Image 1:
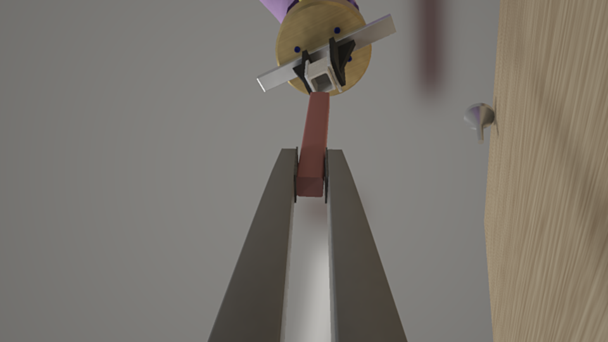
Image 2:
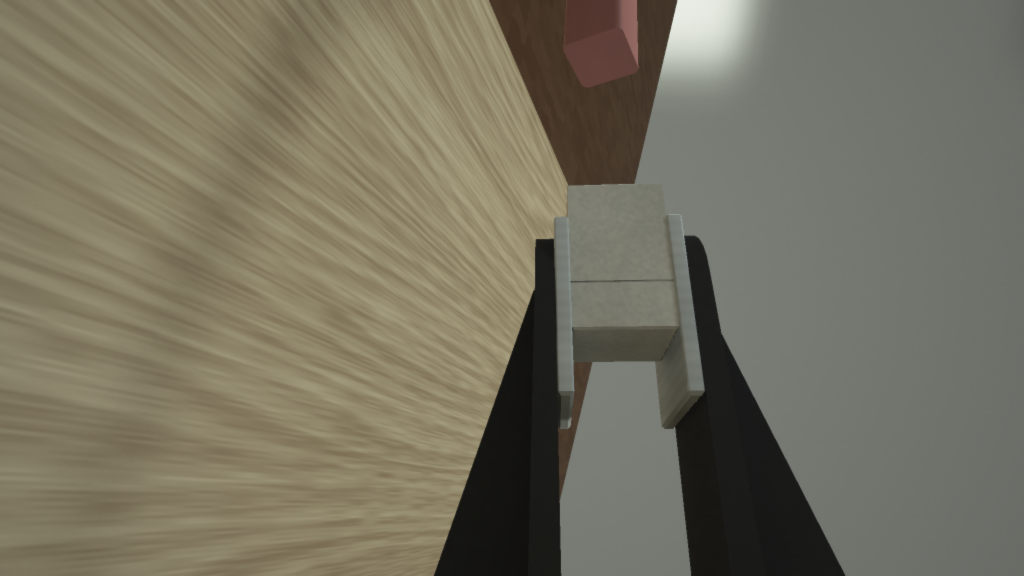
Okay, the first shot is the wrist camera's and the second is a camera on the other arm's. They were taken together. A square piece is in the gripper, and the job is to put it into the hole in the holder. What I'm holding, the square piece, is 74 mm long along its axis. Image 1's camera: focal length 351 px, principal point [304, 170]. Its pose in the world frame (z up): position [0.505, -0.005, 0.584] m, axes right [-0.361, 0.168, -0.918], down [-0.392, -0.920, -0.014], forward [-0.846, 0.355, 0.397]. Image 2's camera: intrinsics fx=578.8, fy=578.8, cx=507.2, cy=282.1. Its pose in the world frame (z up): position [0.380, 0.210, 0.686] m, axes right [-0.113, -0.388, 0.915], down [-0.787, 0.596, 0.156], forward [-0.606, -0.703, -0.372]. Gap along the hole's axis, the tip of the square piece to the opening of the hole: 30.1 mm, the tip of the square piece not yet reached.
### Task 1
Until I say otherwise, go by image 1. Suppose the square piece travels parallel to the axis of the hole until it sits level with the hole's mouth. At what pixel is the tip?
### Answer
[320, 79]

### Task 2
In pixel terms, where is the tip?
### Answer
[320, 100]

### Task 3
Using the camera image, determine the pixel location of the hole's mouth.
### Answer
[322, 83]

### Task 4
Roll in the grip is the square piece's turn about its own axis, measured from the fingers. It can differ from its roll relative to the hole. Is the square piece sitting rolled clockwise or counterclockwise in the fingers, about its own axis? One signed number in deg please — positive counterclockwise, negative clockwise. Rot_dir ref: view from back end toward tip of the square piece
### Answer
+3

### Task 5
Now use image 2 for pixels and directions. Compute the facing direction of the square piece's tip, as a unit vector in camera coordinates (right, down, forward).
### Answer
[-0.08, 0.90, -0.44]

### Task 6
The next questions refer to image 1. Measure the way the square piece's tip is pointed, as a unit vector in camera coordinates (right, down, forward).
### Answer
[0.09, -0.64, 0.76]

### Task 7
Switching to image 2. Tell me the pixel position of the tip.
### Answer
[601, 59]

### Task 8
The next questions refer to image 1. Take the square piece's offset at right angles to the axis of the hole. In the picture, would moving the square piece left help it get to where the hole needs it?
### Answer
No

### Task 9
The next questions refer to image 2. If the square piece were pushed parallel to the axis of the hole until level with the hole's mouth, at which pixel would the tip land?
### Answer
[611, 196]

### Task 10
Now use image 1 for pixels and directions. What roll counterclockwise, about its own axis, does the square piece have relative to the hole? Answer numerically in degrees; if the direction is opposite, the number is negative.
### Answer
-24

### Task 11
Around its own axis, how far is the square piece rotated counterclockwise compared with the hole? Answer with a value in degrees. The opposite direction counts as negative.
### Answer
-24

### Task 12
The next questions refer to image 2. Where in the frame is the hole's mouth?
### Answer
[610, 208]

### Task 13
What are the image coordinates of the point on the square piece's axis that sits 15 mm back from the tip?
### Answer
[602, 3]

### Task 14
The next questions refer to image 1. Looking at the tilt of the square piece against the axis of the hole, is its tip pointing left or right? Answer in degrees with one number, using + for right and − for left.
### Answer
+3

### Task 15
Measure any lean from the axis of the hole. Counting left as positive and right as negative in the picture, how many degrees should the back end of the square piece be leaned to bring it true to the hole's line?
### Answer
-3°

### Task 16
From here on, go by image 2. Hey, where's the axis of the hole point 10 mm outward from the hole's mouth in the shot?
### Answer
[606, 159]

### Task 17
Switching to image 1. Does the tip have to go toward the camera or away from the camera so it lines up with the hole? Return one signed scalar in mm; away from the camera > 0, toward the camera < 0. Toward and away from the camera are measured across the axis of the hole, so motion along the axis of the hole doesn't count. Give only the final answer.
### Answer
+3.2

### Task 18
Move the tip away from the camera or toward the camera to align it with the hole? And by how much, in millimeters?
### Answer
away, 3.2 mm

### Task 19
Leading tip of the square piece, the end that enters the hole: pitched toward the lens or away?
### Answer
Toward the lens

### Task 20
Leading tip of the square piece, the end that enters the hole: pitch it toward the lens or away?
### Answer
Away
